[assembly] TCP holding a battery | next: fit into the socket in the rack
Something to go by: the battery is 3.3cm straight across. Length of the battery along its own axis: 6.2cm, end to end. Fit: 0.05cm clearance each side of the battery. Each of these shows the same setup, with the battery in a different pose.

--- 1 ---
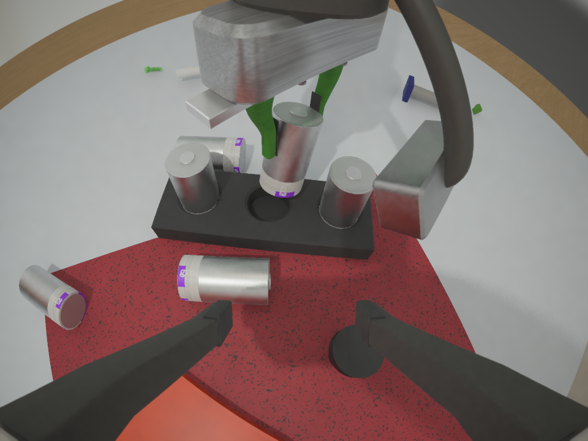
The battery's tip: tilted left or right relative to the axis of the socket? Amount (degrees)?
9° left
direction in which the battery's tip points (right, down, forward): [-0.22, 0.64, 0.74]

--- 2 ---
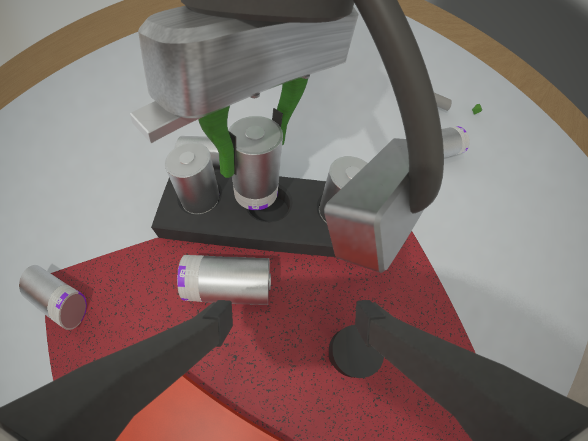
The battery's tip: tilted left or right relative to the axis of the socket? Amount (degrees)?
1° left
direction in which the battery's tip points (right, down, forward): [-0.10, 0.47, 0.88]

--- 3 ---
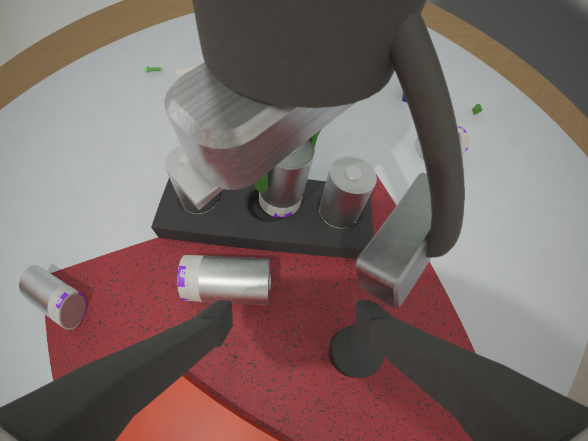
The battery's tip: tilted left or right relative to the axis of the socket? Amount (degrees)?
3° left
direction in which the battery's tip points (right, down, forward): [-0.12, 0.45, 0.89]

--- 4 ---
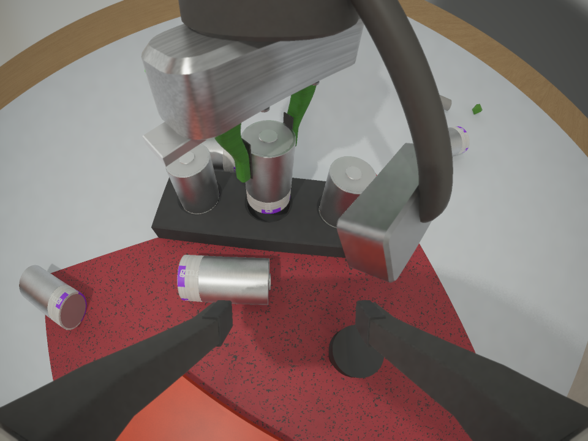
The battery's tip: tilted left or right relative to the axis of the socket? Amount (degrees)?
0°
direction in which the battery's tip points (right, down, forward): [-0.07, 0.50, 0.86]

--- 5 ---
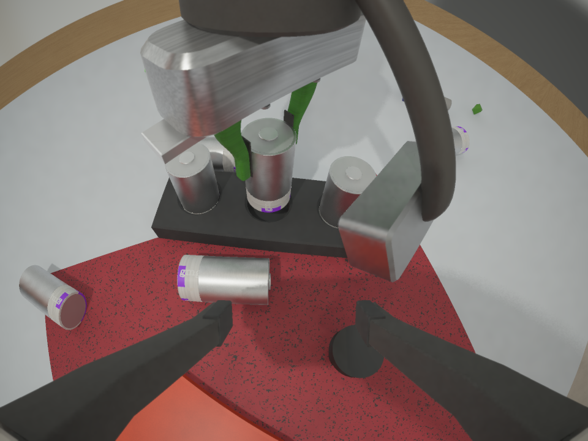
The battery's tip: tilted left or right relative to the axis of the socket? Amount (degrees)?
0°
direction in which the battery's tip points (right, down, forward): [-0.07, 0.50, 0.87]
